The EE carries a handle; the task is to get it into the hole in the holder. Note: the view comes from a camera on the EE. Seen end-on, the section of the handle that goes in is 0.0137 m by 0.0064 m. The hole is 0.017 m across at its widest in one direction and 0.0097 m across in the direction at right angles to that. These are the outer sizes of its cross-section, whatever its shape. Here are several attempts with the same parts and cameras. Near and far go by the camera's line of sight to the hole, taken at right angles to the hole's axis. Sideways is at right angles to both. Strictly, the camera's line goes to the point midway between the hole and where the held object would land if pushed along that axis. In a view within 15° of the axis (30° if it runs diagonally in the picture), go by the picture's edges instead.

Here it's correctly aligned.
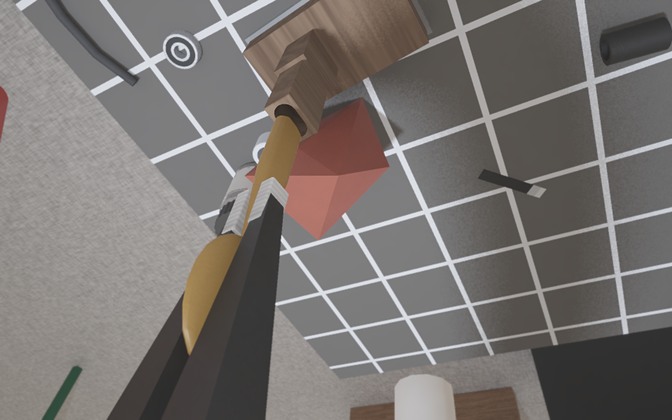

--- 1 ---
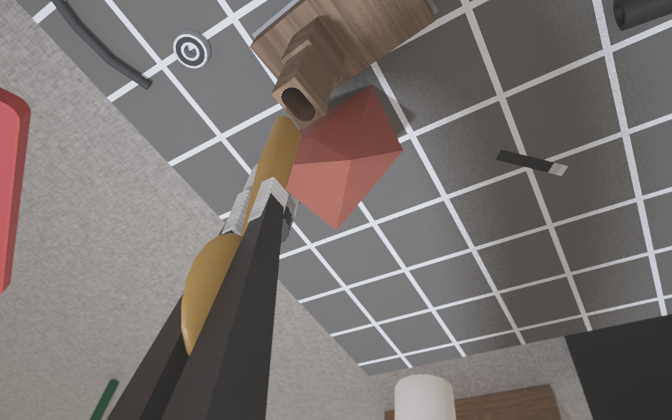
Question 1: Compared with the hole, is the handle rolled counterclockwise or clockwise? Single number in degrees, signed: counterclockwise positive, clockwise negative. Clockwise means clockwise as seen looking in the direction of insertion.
-4

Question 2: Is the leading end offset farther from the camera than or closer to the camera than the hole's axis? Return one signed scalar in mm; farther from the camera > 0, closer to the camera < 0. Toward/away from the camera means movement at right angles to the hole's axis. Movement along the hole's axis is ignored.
+6

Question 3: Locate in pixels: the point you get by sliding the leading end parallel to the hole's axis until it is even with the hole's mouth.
[293, 116]

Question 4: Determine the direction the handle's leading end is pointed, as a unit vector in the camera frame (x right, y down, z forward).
[0.10, -0.64, 0.76]
